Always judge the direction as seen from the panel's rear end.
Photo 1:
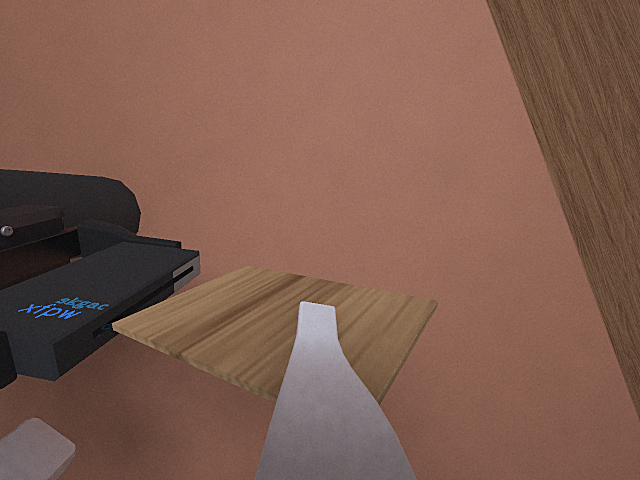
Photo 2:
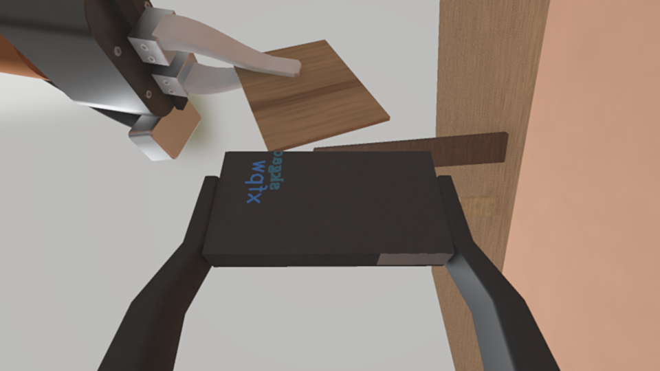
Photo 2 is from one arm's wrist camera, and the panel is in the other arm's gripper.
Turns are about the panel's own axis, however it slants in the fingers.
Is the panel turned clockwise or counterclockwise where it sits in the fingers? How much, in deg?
counterclockwise, 3 deg
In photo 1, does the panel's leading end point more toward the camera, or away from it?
away
